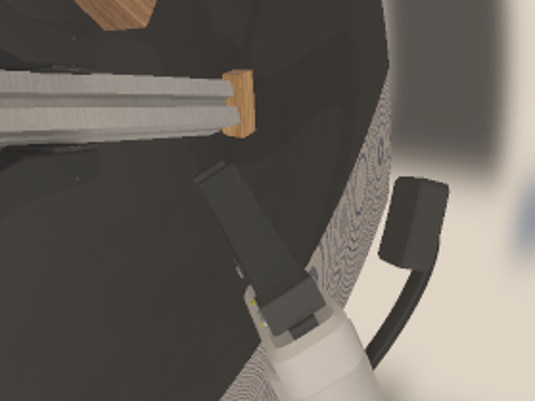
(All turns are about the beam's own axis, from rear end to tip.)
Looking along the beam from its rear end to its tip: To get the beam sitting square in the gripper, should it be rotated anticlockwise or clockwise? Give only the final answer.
Clockwise
